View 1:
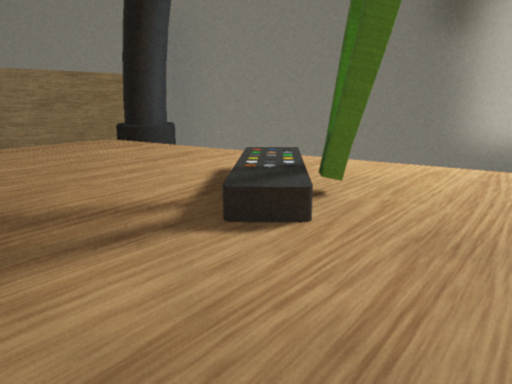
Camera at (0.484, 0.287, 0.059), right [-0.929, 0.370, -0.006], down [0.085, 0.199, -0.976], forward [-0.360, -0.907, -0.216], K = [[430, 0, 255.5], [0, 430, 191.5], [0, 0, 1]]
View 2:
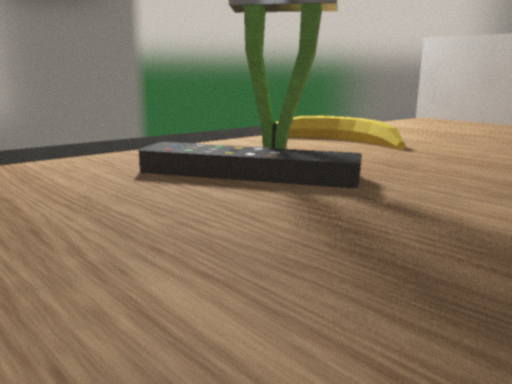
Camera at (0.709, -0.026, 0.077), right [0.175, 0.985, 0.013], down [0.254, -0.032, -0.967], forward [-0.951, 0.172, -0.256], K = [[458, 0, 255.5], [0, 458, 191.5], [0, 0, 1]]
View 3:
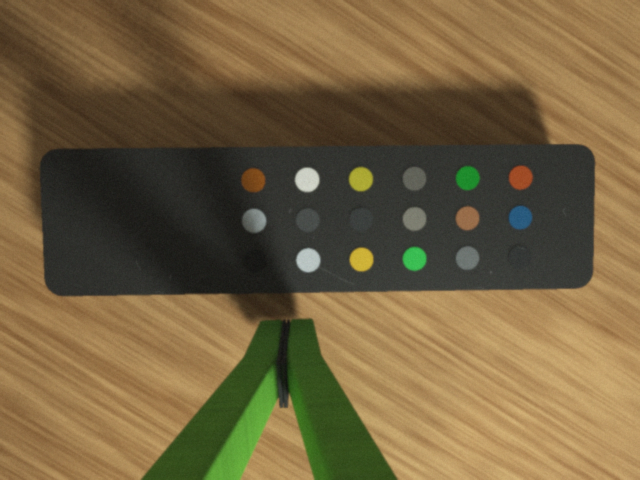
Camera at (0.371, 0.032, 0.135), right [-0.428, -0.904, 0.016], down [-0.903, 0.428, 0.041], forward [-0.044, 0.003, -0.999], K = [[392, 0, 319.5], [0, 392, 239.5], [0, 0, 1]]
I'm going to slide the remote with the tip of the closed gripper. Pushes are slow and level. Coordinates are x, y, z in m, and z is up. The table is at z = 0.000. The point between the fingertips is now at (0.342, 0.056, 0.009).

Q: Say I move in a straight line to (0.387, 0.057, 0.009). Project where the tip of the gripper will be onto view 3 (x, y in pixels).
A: (222, 212)

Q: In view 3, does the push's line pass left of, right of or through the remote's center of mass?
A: Left of it

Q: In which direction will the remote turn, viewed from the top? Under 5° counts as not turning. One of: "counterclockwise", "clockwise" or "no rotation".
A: clockwise

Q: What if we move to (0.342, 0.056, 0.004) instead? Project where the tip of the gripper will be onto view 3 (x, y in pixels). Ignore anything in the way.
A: (288, 333)
